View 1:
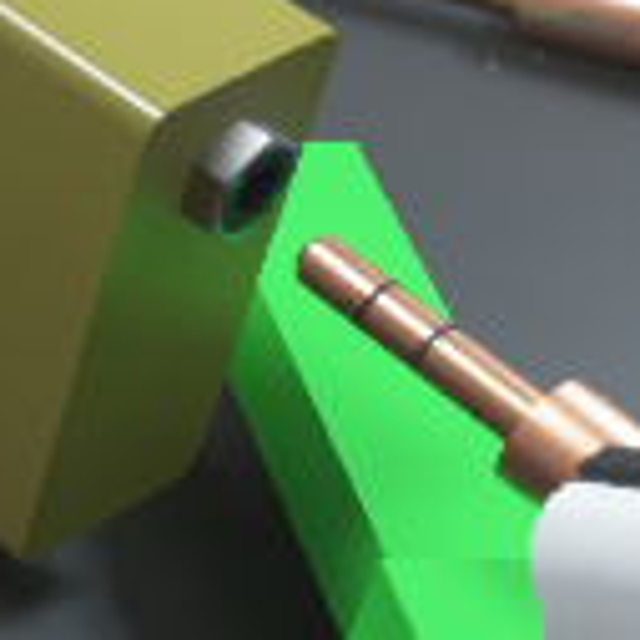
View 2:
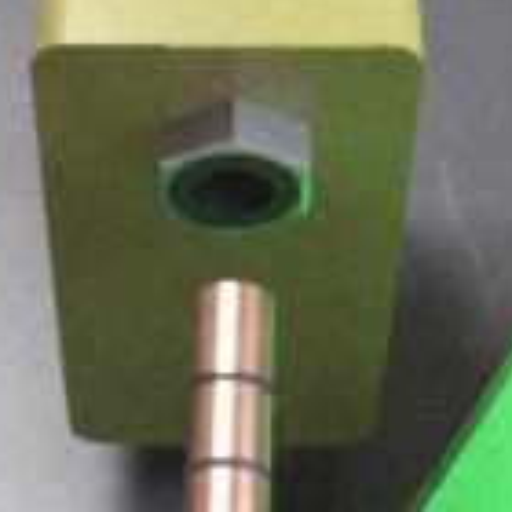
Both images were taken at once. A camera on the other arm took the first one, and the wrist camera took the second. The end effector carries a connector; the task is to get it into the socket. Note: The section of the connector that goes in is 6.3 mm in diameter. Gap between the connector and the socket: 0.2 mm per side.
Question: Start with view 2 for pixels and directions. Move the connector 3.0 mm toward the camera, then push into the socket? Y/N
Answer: No. Tilt the connector's tail end 2° toward the camera, pivoting on its tip. Then make that move, and push it straight in.
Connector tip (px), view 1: (308, 252)
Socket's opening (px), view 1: (256, 191)
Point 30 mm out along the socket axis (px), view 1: (490, 351)
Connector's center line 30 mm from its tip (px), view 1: (539, 430)
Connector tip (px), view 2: (234, 292)
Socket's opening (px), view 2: (233, 192)
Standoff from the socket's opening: 8.0 mm
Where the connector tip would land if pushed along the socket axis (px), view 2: (234, 212)
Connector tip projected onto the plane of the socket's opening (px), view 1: (249, 212)
